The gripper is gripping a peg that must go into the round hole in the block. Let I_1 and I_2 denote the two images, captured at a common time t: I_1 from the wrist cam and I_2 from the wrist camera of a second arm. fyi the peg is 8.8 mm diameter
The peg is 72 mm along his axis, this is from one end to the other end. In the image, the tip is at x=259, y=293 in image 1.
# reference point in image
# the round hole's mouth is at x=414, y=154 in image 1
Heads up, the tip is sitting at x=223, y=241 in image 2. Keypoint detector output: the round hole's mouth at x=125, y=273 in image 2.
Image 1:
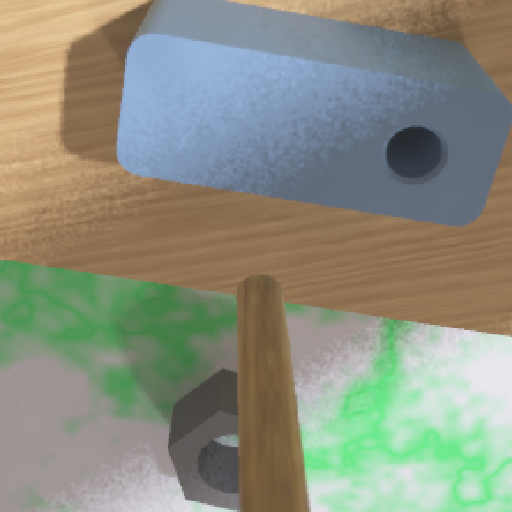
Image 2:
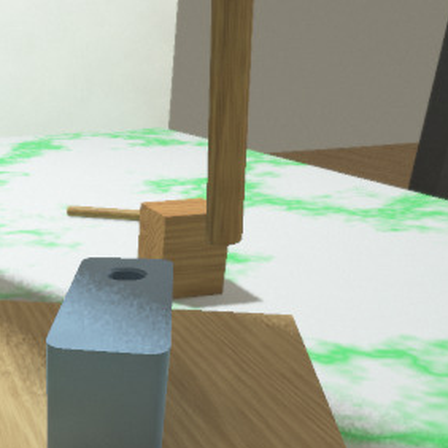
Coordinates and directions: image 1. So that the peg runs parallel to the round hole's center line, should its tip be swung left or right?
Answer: right

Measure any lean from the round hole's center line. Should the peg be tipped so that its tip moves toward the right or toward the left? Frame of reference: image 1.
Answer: Its tip should move toward the right.
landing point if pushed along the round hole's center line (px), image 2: x=215, y=308
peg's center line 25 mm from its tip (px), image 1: x=265, y=373

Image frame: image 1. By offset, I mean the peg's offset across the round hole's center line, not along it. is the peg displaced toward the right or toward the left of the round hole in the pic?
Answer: toward the left

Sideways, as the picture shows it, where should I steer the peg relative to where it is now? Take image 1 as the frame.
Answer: Further right
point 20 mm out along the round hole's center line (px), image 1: x=434, y=201
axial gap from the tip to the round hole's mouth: 18.1 mm
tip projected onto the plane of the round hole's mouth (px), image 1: x=259, y=244
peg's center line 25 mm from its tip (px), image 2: x=227, y=138
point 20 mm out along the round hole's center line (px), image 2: x=128, y=209

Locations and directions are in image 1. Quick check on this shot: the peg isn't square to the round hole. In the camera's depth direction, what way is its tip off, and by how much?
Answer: Away from the camera, 3°

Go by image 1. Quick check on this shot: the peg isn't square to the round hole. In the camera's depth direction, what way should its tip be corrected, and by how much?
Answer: Toward the camera, 3°

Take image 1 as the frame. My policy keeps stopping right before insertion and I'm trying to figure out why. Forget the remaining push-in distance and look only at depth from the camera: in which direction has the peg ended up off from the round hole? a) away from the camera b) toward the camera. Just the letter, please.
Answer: a

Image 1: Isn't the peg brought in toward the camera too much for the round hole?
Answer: No

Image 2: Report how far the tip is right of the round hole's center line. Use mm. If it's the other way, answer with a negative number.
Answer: 25.8

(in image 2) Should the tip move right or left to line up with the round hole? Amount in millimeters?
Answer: 25.8 mm left
